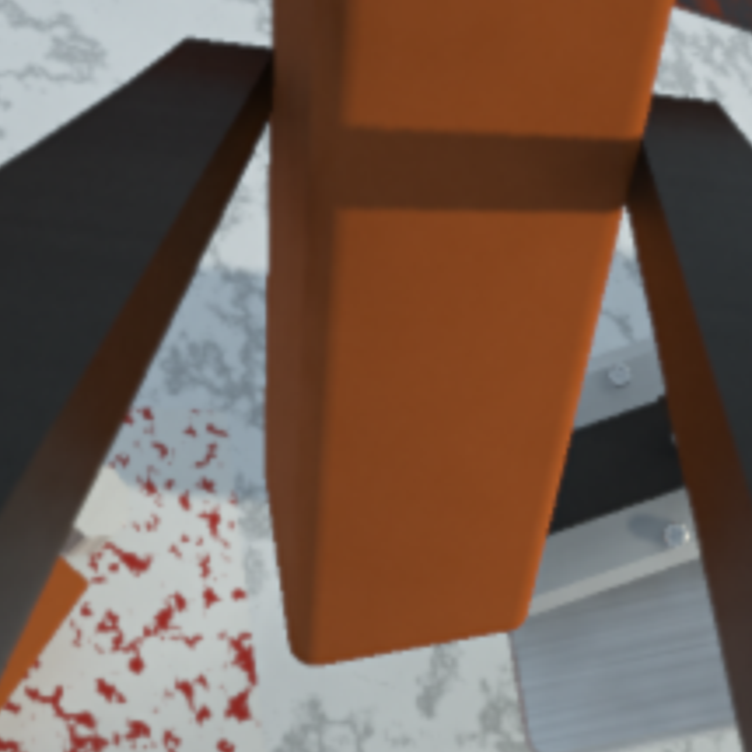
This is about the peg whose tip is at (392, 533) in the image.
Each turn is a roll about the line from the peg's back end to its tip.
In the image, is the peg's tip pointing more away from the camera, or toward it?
Away

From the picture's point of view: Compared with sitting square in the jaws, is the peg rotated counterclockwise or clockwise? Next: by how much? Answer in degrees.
Counterclockwise, 17°

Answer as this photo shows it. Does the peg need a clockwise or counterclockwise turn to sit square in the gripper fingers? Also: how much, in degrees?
Clockwise, 17°
